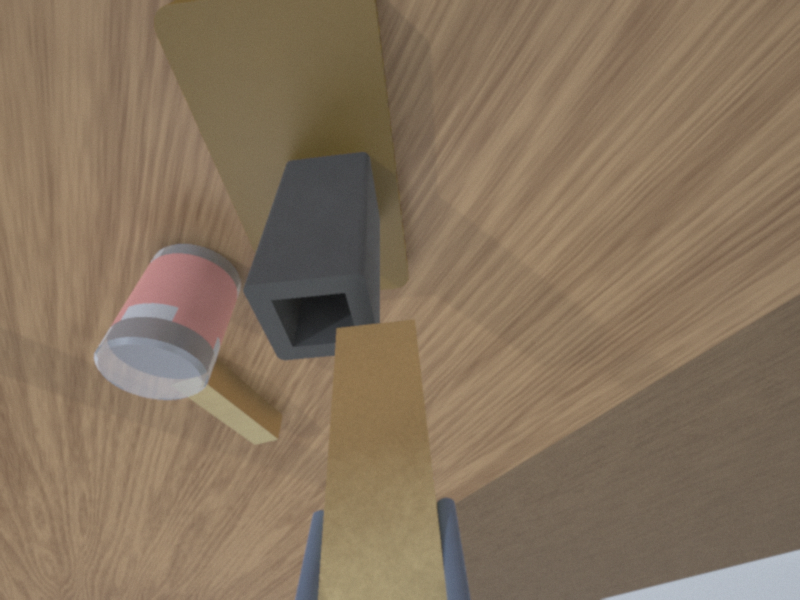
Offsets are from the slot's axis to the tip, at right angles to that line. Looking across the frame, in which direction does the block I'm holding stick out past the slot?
To the right.
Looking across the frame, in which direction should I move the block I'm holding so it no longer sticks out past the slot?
To the left.
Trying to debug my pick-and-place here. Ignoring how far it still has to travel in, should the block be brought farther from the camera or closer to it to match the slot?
Farther
